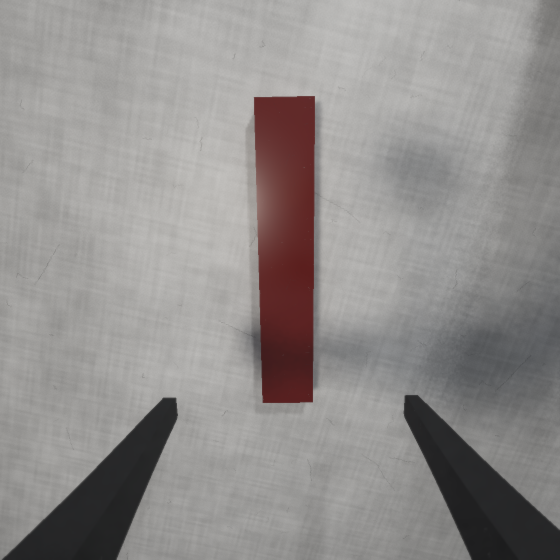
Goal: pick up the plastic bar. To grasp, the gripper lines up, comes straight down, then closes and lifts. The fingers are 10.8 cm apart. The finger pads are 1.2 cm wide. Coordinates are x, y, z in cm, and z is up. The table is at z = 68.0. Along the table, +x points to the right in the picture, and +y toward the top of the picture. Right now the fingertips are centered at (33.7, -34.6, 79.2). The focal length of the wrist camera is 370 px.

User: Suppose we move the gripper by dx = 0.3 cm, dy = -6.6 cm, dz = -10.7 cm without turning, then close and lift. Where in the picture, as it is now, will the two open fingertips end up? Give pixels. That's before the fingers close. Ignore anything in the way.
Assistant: (224, 404) and (359, 402)

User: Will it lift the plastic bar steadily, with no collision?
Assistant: No

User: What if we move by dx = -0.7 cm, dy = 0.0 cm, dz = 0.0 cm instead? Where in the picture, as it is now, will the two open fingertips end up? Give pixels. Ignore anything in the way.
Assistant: (163, 406) and (390, 404)

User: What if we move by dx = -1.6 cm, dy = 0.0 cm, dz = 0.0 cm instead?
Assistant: (143, 406) and (370, 404)

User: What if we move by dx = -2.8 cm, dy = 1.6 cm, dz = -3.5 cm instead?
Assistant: (144, 345) and (336, 343)

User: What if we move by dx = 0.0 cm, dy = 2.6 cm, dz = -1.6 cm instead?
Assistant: (182, 341) and (398, 338)

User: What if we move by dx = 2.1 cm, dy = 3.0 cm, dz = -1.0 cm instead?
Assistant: (222, 339) and (446, 336)

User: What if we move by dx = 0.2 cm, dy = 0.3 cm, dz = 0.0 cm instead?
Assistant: (180, 400) and (408, 398)

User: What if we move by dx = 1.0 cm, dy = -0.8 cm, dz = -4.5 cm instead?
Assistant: (215, 376) and (396, 374)

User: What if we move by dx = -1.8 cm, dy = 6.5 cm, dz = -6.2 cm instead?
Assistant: (170, 251) and (350, 247)
